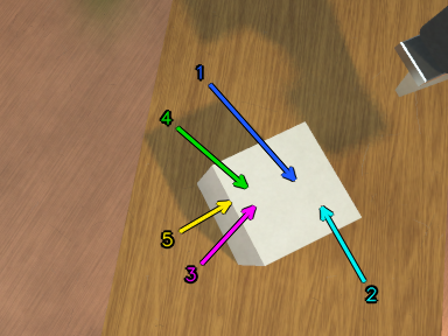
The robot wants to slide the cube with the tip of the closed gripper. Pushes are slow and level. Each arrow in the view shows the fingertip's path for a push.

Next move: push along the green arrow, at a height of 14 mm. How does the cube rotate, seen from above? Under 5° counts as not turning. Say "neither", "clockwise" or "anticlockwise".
neither
